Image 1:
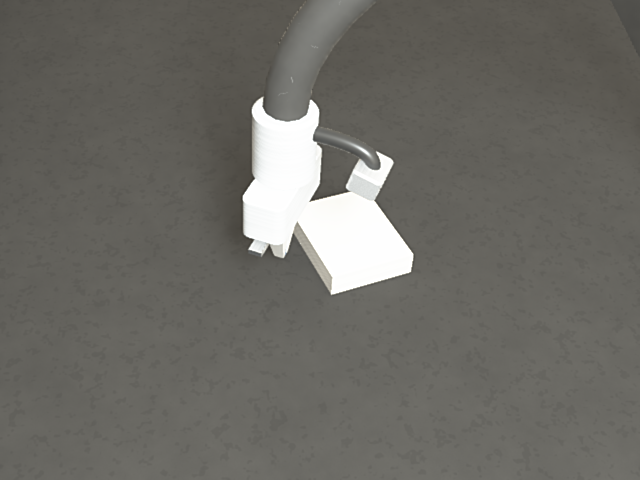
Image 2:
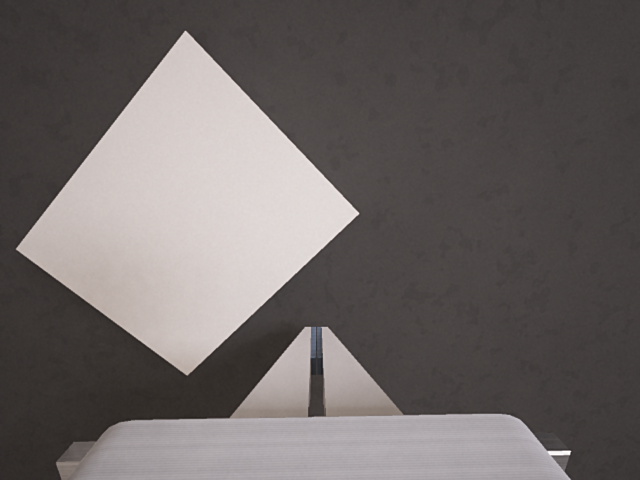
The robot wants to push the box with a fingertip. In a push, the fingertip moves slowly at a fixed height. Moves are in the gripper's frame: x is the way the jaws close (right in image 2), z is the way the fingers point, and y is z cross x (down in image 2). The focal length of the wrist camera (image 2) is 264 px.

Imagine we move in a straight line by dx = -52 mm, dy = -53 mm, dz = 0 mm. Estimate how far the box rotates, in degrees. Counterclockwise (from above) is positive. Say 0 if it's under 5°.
0

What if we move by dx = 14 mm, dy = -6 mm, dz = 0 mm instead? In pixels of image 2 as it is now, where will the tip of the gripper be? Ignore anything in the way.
[345, 322]

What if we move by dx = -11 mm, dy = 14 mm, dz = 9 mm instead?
[295, 348]
